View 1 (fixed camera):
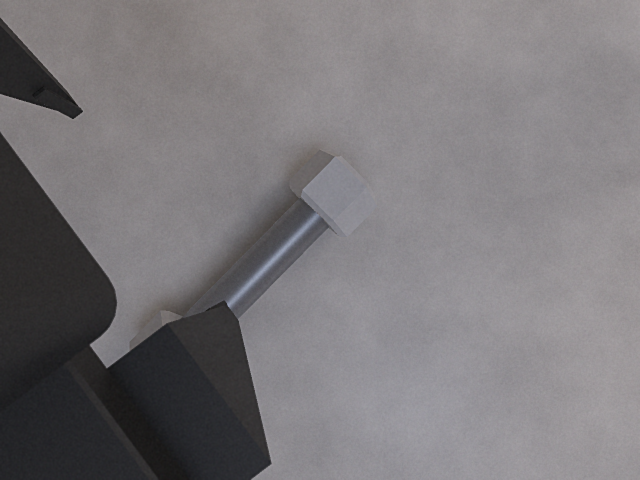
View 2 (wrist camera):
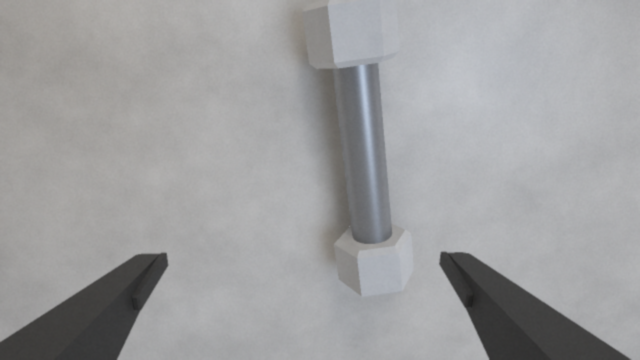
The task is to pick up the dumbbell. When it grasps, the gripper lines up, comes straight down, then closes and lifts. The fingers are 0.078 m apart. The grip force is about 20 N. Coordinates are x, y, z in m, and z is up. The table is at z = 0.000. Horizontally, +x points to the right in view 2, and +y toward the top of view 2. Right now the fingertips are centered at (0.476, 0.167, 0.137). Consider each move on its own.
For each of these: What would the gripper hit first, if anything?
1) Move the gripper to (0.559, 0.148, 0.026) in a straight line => The dumbbell
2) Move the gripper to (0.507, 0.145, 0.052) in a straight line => Nothing
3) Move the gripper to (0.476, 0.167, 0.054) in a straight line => Nothing
